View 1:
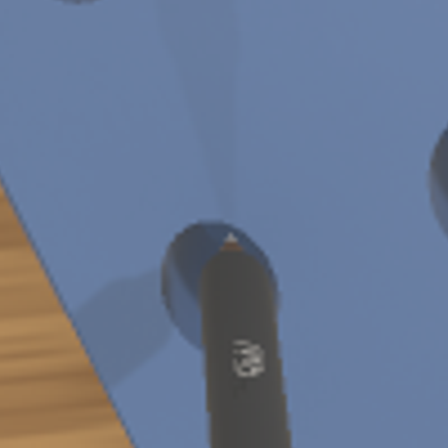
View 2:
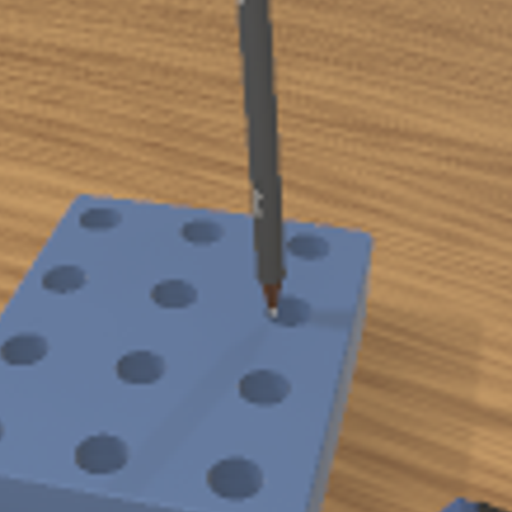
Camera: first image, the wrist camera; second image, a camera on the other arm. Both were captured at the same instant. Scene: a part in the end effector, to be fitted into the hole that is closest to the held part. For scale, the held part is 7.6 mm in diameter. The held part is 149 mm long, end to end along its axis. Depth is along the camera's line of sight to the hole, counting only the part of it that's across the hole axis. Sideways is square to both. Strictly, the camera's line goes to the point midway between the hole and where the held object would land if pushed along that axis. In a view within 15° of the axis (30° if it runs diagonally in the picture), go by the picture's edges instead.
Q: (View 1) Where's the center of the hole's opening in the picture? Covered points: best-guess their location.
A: (220, 292)
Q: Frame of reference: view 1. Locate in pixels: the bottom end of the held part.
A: (231, 239)
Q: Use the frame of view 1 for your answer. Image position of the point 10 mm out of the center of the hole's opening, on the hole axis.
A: (213, 331)
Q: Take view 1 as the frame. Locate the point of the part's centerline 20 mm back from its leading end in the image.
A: (239, 327)
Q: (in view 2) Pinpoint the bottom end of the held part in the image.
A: (273, 317)
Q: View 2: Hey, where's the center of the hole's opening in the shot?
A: (288, 311)
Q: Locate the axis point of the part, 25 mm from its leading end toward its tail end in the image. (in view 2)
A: (268, 234)
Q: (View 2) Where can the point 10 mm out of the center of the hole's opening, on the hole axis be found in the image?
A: (290, 280)
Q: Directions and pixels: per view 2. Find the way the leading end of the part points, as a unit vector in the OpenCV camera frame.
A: [0.11, 0.76, 0.65]
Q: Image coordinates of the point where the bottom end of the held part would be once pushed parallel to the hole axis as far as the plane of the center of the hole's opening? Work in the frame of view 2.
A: (273, 318)
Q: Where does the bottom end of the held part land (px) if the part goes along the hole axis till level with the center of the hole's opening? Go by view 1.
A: (231, 239)
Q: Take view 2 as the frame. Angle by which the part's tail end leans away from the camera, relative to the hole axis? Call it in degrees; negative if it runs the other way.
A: 5.0
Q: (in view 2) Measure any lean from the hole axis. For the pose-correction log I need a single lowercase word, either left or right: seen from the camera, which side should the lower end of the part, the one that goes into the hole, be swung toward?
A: left
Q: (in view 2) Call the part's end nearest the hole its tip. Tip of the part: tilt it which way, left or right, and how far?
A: 4.6° to the left
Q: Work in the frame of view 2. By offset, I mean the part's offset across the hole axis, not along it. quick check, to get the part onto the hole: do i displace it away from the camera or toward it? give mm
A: away from the camera, 3.5 mm
